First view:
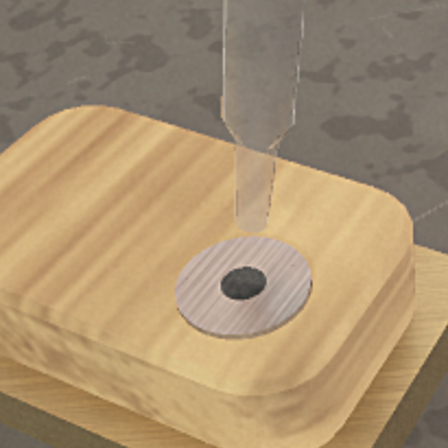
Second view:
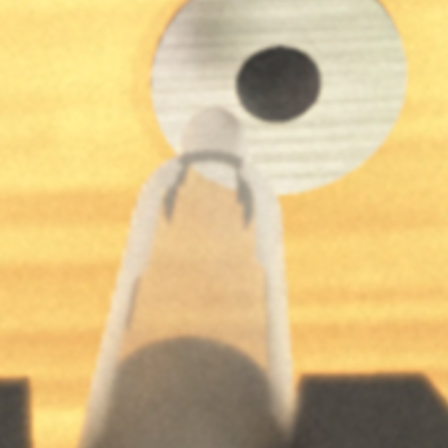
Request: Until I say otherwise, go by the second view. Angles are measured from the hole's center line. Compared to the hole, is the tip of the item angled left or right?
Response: Right.
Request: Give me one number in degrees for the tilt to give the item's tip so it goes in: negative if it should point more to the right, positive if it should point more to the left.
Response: +2°
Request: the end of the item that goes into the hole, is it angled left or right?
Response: right
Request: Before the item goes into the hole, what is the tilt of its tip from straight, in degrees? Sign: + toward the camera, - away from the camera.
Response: -12°
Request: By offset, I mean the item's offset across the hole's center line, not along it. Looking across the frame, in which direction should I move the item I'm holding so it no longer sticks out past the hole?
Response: To the right.
